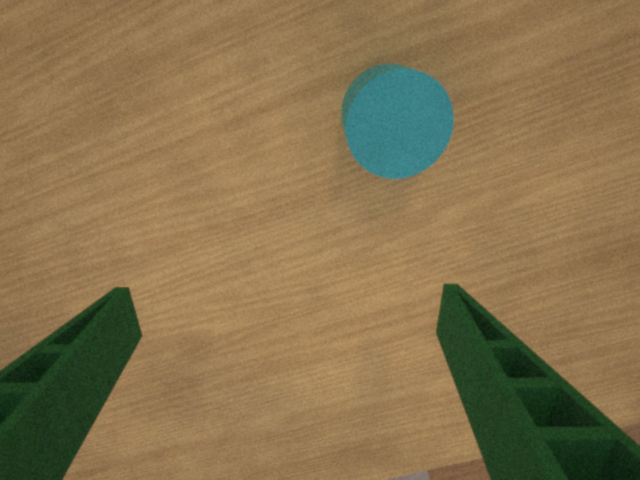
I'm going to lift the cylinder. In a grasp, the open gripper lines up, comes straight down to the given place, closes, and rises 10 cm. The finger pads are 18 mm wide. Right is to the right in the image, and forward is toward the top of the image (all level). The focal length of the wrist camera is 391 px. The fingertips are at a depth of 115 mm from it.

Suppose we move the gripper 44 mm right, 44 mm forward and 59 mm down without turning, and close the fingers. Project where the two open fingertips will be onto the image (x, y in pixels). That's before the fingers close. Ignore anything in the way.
[292, 120] and [528, 118]

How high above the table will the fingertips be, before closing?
15 mm

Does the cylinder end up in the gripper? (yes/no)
yes

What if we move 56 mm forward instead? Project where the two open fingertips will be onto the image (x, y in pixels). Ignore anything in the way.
[83, 116] and [473, 112]

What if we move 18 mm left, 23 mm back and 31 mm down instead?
[134, 310] and [362, 307]

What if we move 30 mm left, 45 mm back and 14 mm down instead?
[99, 384] and [334, 382]

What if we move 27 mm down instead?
[168, 264] and [418, 261]
